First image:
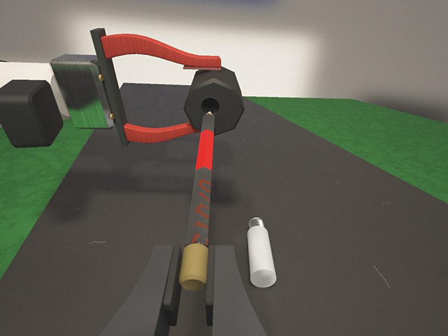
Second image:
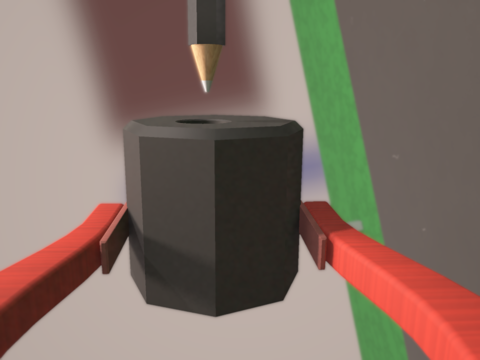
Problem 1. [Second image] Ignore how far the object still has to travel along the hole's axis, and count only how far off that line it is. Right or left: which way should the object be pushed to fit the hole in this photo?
It should be pushed to the left.
